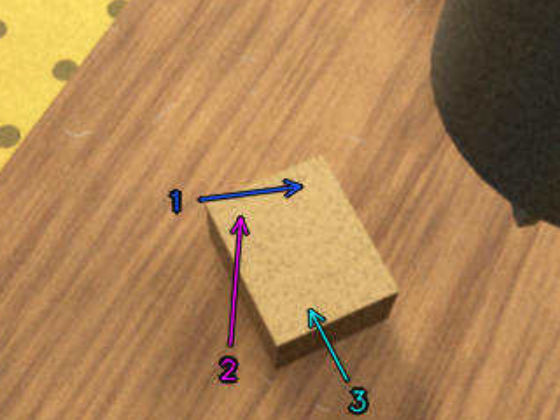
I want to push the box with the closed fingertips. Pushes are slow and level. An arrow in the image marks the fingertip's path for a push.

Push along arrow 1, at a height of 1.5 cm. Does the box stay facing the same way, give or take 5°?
No
